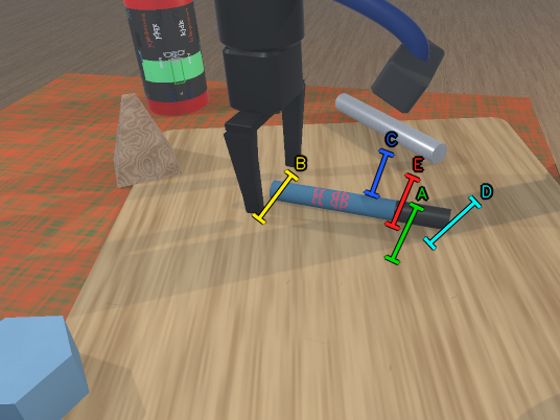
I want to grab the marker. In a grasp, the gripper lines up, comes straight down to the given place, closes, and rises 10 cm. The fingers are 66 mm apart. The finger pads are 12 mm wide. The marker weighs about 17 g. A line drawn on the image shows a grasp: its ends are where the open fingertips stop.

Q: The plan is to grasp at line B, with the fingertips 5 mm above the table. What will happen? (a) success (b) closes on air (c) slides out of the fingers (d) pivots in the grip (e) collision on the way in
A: a
